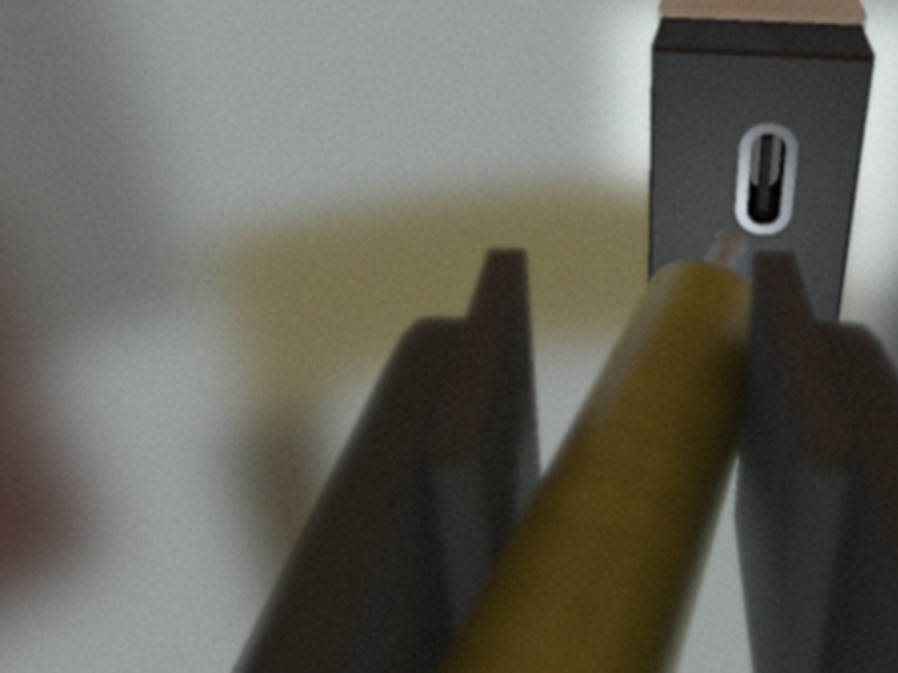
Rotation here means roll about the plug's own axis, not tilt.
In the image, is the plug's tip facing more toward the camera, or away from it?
Away
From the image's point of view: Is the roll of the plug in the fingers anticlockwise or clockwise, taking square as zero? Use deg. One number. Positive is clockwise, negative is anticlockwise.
3
